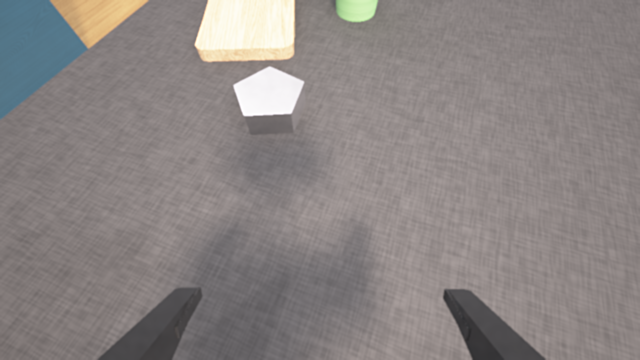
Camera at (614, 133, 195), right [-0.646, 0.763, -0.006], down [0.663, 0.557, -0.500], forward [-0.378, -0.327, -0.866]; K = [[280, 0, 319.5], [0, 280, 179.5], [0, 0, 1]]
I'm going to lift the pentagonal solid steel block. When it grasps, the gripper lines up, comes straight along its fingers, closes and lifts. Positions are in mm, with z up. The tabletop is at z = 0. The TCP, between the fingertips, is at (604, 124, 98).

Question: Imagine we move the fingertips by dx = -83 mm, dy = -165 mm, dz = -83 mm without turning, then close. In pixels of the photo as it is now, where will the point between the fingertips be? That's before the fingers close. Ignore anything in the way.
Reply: (239, 100)

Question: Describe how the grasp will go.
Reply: A finger hits the pentagonal solid steel block on the way in.

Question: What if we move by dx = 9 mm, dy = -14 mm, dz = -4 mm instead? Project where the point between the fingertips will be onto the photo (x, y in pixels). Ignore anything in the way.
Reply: (273, 288)

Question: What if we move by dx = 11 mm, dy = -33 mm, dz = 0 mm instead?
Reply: (229, 253)
